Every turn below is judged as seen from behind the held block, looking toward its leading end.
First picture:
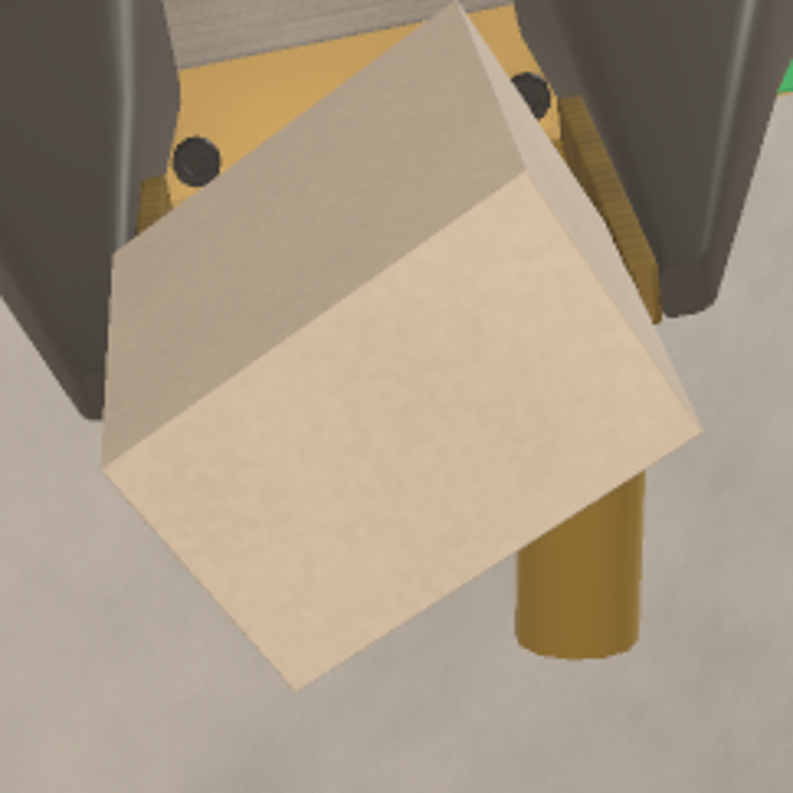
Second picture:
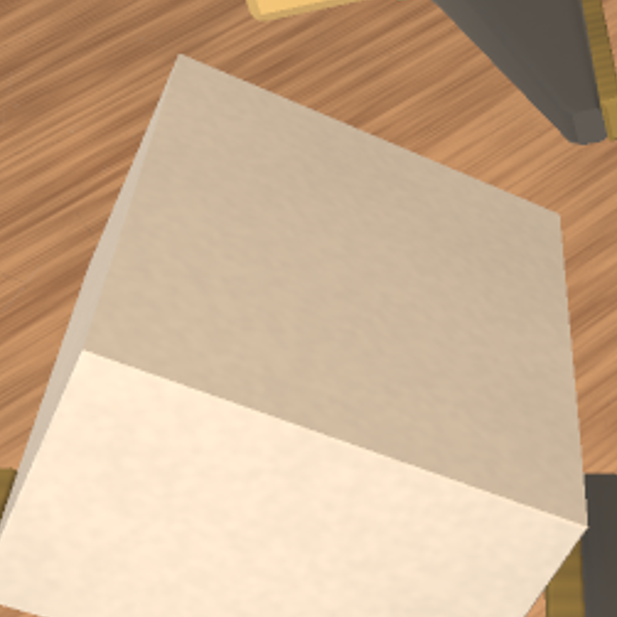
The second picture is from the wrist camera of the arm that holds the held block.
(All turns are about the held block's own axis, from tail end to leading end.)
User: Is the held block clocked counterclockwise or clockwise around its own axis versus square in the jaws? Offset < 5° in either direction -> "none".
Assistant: Clockwise
